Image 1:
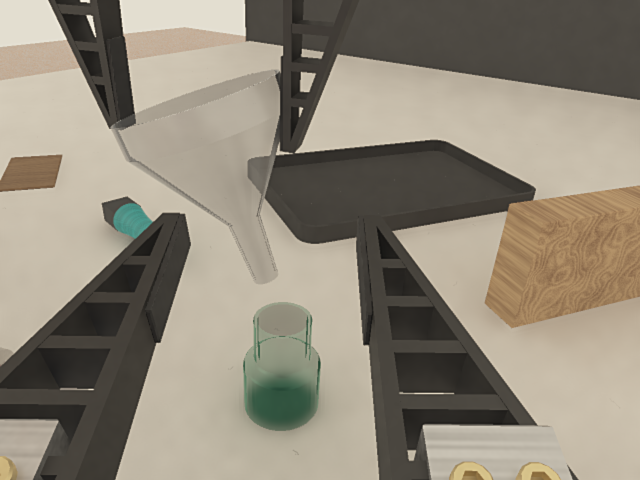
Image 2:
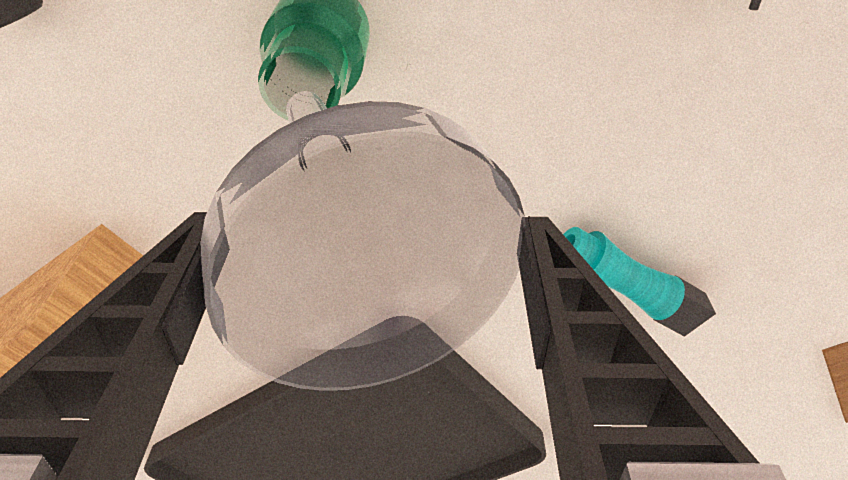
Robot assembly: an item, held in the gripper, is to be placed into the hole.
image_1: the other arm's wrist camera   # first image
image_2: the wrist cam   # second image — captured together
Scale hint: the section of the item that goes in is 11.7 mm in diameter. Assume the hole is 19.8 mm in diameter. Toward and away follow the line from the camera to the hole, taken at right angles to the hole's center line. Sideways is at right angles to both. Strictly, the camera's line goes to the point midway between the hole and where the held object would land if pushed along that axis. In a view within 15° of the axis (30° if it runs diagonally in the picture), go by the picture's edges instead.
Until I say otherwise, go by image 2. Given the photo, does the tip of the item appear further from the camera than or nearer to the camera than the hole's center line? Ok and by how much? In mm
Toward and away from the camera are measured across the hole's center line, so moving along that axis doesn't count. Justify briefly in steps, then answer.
Image 2: tip at (305, 109), hole at (299, 86)
Image 1: tip at (266, 277), hole at (282, 319)
Let g be the gap along the axis, d the offset away from image 2's camera, and s the offset to the right in image 2
s ≈ 3.2 mm
In image 2 it looks 4.4 mm out along the axis: 0.46 g + 0.89 d - 0.02 s = 4.4
In image 1 it looks 15.1 mm out along the axis: 0.79 g + 0.46 d + 0.41 s = 15.1
Solving: g = 20.8 mm, d = -5.7 mm
Answer: nearer, 5.7 mm
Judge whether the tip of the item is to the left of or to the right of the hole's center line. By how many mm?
right, 3.2 mm
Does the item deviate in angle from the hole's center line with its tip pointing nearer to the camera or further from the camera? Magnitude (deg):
further, 9°
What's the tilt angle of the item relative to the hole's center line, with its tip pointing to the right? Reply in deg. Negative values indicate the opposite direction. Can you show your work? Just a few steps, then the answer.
Tip at (305, 109)
50 mm back along its center line: (354, 223)
If it were straight, that would be at (260, 234)
The difference has a component of 82.6 px to the right
At about 5.49 px/mm, that's 82.6 / 5.49 = 15.0 mm
Its back end leans asin(15.0 / 50) = 17° that way, so its tip points to the left
Answer: -17
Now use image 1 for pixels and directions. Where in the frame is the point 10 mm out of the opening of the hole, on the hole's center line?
(283, 298)
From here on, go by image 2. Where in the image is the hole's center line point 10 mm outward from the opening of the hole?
(293, 103)
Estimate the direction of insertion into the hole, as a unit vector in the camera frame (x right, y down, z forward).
[0.01, -0.64, 0.77]
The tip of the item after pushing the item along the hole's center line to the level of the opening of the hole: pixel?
(317, 74)
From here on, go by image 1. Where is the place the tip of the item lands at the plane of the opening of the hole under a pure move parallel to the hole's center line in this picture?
(266, 322)
